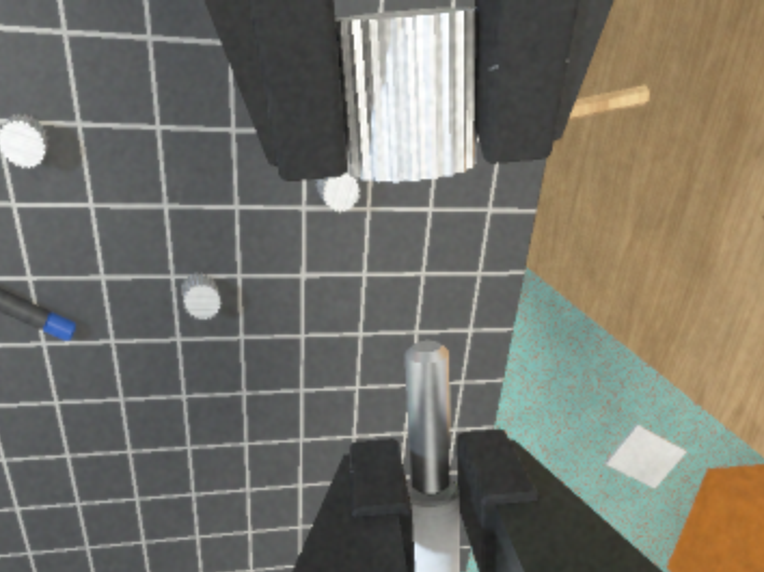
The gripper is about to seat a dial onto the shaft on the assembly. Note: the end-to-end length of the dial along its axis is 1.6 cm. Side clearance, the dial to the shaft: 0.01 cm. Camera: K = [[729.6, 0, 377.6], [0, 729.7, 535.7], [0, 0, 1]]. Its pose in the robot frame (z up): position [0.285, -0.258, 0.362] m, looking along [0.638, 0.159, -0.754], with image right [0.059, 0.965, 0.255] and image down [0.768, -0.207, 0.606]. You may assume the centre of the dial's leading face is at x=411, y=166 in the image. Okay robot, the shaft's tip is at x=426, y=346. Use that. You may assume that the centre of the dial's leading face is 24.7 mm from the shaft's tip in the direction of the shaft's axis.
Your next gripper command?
Shift the dial 1 mm right. Then guide it straight on.
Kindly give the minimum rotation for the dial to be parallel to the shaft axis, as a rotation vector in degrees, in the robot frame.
[0, 0, 0]
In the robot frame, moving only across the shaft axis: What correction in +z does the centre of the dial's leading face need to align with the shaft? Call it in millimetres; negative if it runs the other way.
0
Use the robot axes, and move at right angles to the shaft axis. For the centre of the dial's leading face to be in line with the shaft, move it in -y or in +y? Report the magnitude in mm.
1 mm +y
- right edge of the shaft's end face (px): x=441, y=345
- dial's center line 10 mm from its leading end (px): x=407, y=76
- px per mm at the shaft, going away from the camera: 2.7
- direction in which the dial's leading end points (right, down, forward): [0.07, 0.79, 0.61]
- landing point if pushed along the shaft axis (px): x=417, y=346
